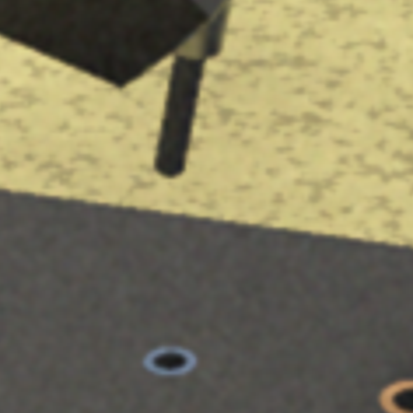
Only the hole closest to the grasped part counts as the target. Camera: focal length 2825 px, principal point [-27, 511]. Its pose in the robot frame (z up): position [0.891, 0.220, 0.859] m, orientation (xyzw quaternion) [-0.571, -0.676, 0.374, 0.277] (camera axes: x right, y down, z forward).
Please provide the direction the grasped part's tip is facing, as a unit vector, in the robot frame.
[0.00, -0.18, -0.98]
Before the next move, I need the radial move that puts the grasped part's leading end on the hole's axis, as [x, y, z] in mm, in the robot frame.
[0.1, -0.1, 0.0]
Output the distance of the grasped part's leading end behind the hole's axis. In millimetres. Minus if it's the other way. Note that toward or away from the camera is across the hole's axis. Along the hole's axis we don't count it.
0.1
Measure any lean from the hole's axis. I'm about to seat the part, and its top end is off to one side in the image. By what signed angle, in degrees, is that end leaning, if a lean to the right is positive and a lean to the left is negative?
10°
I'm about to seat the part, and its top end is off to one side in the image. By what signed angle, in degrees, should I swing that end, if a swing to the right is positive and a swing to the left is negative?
-10°
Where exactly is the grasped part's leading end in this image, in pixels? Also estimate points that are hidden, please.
[168, 172]
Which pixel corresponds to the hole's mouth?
[170, 361]
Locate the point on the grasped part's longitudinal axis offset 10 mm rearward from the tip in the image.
[181, 102]
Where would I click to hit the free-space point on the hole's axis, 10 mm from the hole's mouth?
[169, 295]
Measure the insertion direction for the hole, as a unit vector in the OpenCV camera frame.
[0.05, 0.82, 0.57]
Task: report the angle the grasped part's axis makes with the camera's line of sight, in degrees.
61 degrees
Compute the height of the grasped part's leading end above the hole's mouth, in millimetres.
27.8 mm
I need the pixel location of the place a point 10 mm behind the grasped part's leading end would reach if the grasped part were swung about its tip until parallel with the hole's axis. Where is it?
[166, 100]
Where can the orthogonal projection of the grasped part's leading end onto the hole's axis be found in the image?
[167, 172]
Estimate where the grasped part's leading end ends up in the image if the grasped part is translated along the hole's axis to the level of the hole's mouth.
[170, 361]
